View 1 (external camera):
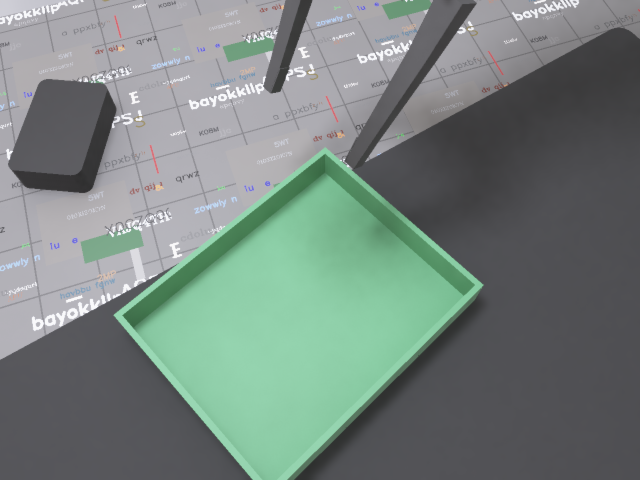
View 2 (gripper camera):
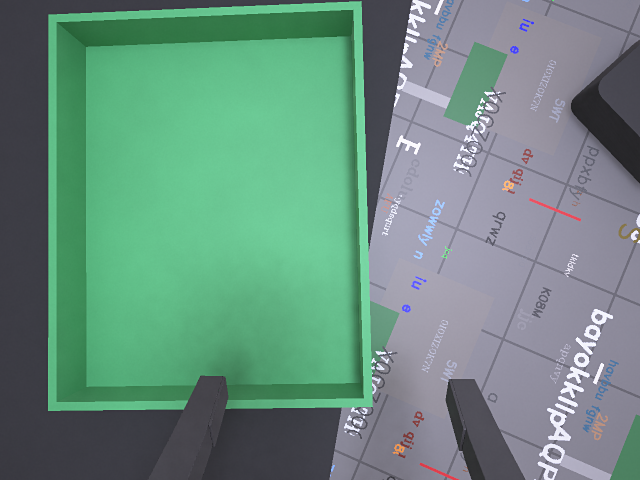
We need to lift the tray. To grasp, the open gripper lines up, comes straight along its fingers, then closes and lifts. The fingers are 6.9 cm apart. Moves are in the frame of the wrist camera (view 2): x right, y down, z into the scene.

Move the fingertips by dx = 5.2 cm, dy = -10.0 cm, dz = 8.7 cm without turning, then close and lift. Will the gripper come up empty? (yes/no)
yes

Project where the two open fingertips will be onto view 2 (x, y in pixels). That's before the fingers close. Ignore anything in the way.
[364, 134] and [502, 133]

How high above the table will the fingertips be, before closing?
1.3 cm
